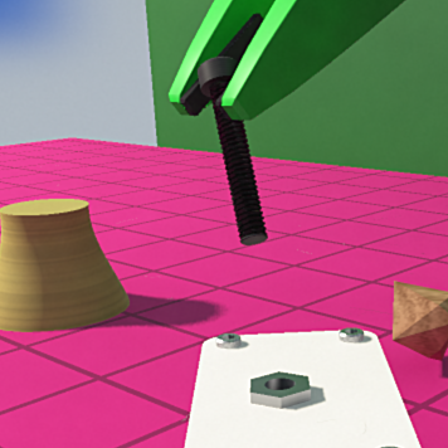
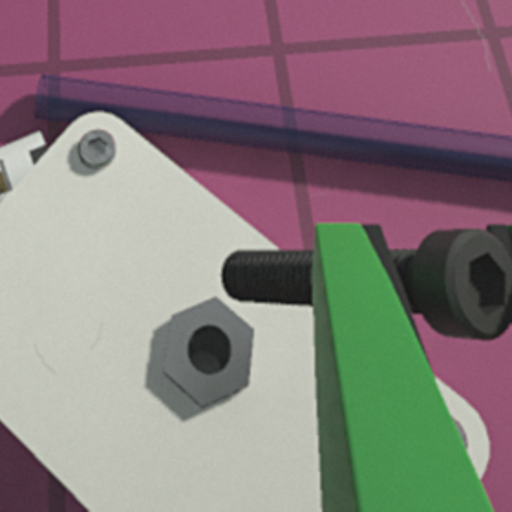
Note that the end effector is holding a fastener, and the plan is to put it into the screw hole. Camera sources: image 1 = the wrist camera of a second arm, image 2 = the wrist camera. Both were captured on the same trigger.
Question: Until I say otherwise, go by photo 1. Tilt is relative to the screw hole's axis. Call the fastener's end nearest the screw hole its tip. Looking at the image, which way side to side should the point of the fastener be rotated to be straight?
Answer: Left

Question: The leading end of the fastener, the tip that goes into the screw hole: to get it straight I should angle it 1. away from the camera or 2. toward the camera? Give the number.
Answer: 1

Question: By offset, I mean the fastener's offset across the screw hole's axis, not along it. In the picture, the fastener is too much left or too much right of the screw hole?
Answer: Too much left

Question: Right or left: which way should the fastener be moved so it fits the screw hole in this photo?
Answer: right
